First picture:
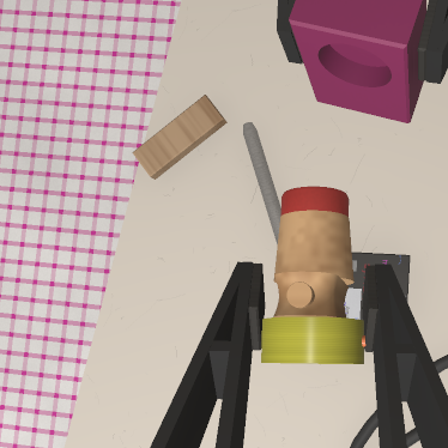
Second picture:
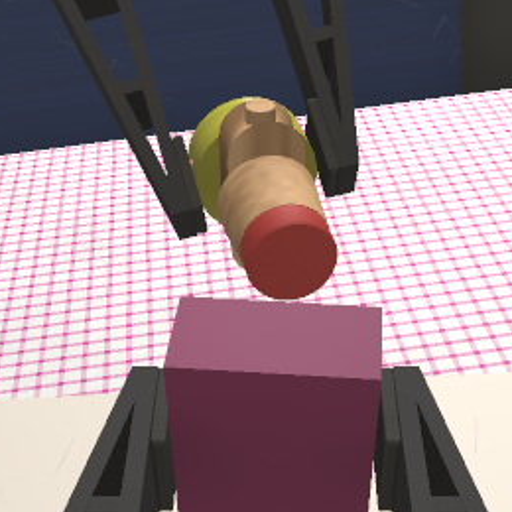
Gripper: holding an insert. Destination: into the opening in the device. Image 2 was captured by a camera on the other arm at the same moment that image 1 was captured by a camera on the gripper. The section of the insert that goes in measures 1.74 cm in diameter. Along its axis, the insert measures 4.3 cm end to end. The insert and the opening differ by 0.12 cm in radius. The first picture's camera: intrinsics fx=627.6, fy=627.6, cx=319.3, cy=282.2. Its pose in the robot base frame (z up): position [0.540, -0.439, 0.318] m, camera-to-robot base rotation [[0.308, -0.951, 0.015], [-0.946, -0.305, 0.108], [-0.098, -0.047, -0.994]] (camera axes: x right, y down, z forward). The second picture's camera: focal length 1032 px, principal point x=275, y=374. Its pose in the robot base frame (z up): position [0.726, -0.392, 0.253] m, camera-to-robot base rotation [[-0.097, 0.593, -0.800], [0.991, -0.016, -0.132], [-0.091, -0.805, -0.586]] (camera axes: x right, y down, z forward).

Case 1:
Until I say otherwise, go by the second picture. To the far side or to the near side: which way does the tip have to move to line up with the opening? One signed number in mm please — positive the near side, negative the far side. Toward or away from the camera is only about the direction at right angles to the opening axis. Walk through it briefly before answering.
The second picture: tip at x=293, y=263, opening at x=276, y=368
The first picture: tip at x=315, y=195, opening at x=354, y=66
Let g be the gap along the axis, d the offset away from the second picture's camera, and s the offset to the right in the second picture
s ≈ 0.6 mm
In the second picture it looks 19.4 mm out along the axis: 0.68 g - 0.73 d = 19.4
In the first picture it looks 32.8 mm out along the axis: 0.89 g + 0.42 d + 0.16 s = 32.8
Solving: g = 34.2 mm, d = 5.3 mm
=> +5.3
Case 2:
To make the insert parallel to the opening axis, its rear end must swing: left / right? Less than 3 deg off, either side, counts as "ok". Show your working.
Tip at x=293, y=263
30 mm back along its center line: x=259, y=183
If it were straight, that would be at x=303, y=174
The difference has a component of 43.0 px left
At about 4.9 px/mm, that's 43.0 / 4.9 = 8.8 mm
Its rear end leans asin(8.8 / 30) = 17° that way, so its tip points right
=> Right
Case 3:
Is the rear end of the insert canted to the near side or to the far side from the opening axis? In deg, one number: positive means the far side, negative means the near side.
+5
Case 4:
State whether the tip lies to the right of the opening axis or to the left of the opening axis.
Right
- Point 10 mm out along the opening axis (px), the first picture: x=342, y=101
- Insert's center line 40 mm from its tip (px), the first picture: x=312, y=351
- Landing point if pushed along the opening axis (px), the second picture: x=277, y=393
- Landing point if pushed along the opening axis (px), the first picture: x=356, y=77
